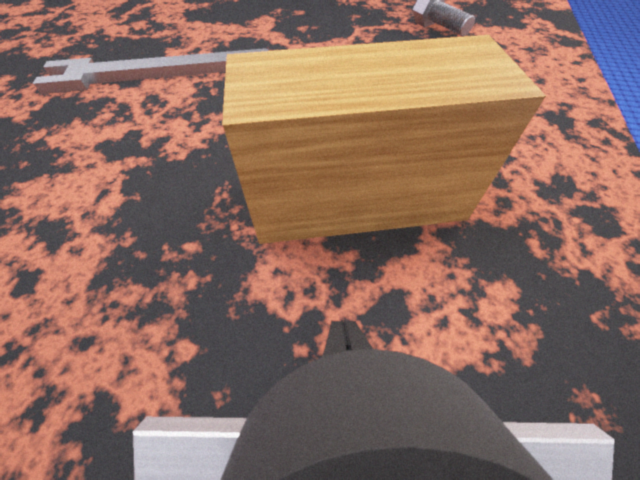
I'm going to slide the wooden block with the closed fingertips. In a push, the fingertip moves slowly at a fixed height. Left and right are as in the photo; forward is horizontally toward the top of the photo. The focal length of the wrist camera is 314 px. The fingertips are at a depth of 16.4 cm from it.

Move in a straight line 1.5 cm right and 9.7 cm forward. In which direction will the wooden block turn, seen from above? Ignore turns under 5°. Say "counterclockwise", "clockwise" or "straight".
straight
